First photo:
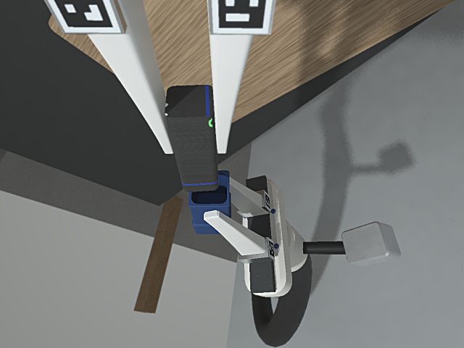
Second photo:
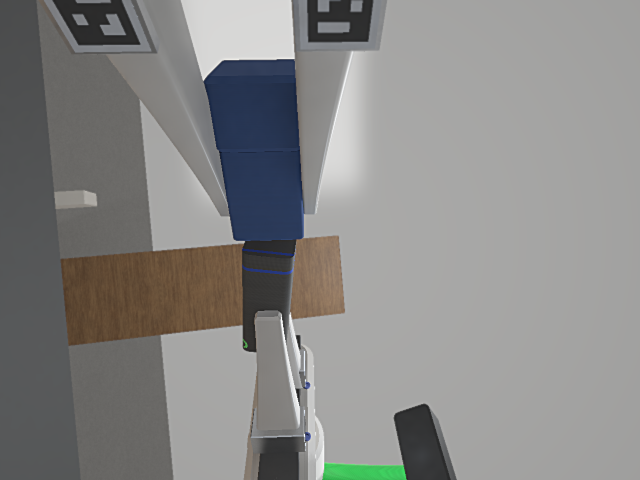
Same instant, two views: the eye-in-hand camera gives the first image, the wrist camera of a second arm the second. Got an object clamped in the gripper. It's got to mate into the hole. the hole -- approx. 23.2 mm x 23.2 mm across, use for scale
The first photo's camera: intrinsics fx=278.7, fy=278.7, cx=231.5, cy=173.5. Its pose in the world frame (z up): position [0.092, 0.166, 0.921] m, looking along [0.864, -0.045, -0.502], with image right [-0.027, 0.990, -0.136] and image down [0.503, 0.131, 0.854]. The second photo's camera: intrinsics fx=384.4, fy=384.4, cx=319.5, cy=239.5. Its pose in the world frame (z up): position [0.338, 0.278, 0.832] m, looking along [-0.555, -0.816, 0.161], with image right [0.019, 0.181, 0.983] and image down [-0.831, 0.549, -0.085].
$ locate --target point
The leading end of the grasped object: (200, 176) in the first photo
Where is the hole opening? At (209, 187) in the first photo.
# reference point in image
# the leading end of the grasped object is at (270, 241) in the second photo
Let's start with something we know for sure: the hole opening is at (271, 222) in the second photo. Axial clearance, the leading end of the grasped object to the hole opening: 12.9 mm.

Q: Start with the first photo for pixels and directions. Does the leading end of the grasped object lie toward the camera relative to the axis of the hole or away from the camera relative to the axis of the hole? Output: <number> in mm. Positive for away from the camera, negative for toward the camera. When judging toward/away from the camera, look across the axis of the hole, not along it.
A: 2.3

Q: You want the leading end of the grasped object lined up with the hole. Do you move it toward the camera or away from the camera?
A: toward
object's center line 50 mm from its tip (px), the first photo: (192, 117)

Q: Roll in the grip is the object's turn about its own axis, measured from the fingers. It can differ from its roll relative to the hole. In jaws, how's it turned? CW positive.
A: -3°

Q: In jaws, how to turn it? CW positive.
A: +3°
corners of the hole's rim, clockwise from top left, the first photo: (192, 172), (226, 172), (227, 203), (190, 204)

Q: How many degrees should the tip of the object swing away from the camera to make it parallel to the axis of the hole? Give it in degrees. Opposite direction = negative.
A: 7

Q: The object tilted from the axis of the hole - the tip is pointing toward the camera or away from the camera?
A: toward
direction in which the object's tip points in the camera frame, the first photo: [-0.01, 0.58, 0.81]
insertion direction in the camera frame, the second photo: [-0.01, -0.82, -0.57]

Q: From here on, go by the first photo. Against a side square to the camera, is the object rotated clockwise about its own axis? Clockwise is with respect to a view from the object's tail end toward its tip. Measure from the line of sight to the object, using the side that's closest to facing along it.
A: yes
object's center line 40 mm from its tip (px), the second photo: (267, 308)
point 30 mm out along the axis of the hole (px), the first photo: (206, 164)

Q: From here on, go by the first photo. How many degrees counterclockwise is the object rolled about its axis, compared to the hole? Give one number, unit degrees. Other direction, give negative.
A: 3

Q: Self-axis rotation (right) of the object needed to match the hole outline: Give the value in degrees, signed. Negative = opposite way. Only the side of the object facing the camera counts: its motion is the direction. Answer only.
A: -3
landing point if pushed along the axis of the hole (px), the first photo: (202, 185)
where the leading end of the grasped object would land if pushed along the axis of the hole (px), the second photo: (268, 216)

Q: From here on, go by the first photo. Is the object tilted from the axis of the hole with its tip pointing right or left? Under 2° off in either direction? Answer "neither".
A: neither
